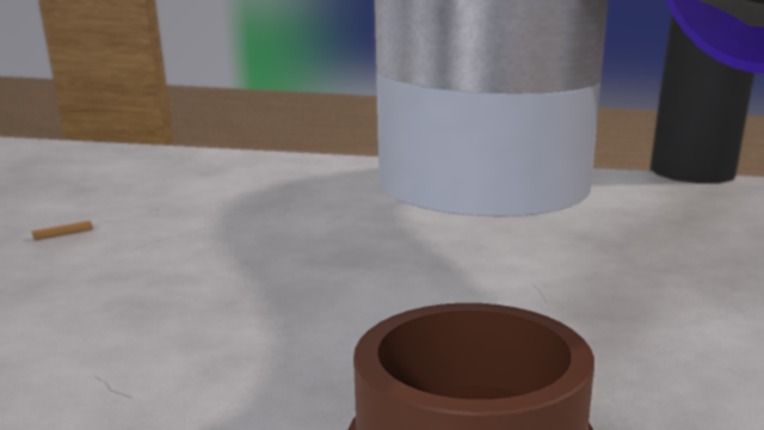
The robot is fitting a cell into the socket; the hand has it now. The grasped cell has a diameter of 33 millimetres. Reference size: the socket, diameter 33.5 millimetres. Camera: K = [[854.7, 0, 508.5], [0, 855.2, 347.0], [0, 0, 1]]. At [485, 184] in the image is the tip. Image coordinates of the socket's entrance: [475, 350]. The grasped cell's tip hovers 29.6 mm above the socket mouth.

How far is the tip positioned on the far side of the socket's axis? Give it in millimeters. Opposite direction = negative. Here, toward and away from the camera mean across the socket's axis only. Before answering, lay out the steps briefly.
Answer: Tip at [485, 184], socket at [475, 350]
Gap along the axis ≈ 29.6 mm
Pushed straight in, it lands at [479, 352]
Its miss has a component of 1.8 px closer to the camera
Scale that way ≈ 2.65 px/mm
Offset = 1.8 / 2.65 = 0.7 mm
=> -0.7

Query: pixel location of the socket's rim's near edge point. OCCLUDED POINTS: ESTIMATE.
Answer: [473, 399]

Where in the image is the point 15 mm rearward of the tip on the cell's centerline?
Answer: [488, 86]

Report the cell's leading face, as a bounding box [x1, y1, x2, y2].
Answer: [379, 157, 590, 218]

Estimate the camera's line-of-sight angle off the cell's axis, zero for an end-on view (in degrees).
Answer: 74

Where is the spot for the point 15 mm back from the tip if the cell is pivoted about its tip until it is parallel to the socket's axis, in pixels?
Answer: [488, 86]
